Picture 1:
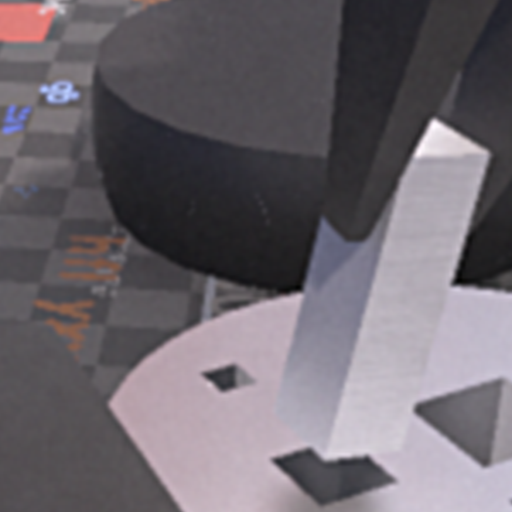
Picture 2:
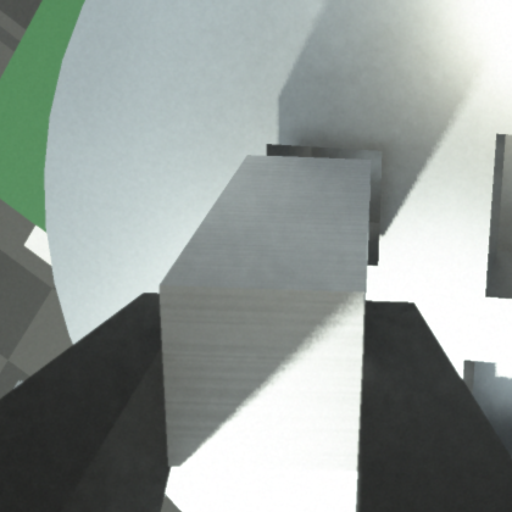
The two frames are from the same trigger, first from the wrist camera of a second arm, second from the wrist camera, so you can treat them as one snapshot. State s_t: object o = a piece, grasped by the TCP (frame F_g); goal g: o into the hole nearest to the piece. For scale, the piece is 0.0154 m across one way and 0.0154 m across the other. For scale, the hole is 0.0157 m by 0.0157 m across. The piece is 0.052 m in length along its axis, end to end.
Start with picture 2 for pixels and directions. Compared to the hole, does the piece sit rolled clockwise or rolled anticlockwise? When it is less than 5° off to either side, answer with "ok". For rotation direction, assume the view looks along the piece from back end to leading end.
ok

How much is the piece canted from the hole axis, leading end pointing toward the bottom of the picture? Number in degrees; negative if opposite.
-1.4

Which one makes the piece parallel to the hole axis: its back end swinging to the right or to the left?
left
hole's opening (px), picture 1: (333, 470)
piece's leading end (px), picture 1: (336, 431)
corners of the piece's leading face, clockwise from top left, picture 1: (273, 412), (347, 404), (400, 450), (324, 460)
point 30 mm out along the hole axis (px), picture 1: (347, 316)
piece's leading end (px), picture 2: (308, 217)
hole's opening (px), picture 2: (323, 205)
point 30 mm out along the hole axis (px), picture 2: (258, 264)
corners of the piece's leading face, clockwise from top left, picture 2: (247, 154), (370, 159), (367, 277), (249, 273)
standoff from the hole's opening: 7.9 mm
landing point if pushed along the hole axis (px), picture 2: (323, 204)
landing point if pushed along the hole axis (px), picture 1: (332, 470)
